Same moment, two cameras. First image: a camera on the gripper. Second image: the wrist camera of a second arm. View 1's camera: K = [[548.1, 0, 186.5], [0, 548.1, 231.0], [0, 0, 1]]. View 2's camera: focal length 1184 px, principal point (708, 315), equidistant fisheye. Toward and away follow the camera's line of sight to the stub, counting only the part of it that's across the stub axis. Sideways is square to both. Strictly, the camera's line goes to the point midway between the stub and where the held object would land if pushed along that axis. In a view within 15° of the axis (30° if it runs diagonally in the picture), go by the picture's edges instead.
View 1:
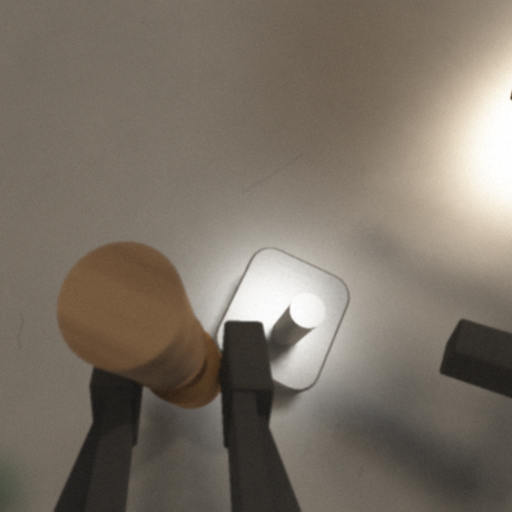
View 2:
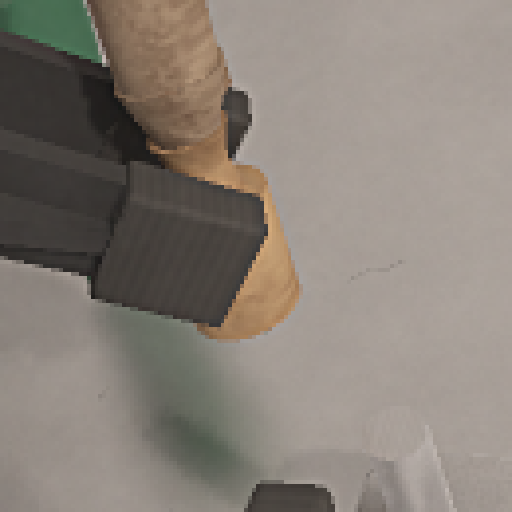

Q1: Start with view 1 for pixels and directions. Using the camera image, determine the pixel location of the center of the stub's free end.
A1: (307, 310)
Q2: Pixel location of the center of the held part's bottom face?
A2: (191, 372)
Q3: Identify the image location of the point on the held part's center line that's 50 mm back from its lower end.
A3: (153, 336)
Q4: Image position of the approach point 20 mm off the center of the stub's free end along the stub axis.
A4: (326, 290)
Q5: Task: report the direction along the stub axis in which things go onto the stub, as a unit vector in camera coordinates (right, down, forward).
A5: [-0.01, 0.36, 0.93]
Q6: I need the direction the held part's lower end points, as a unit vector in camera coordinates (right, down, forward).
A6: [0.13, 0.36, 0.92]
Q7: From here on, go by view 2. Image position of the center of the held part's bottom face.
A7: (247, 304)
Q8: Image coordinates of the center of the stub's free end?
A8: (394, 432)
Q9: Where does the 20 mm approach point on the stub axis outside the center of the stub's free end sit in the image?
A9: (361, 332)
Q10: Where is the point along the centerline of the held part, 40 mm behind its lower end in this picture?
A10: (168, 70)
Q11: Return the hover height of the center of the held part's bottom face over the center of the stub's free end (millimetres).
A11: 2.0 mm
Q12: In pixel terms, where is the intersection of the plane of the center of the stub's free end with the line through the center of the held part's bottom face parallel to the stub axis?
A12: (251, 313)
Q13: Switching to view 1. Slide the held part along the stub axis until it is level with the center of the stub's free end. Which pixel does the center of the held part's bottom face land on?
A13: (190, 373)
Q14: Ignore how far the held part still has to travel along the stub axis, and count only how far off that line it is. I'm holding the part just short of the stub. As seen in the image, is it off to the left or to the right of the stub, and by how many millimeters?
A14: To the left, 31.0 mm
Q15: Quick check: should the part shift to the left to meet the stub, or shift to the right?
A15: It should shift to the right.
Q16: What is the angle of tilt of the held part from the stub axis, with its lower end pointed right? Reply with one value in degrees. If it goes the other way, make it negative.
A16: 8
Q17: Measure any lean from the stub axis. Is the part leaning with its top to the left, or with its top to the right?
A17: Top to the left
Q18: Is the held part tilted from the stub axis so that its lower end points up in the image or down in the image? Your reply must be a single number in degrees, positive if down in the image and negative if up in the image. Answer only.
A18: 0
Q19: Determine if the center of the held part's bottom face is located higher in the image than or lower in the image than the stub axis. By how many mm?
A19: Lower, 16.3 mm
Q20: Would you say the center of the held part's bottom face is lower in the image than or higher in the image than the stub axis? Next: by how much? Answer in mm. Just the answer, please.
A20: Lower, 16.3 mm
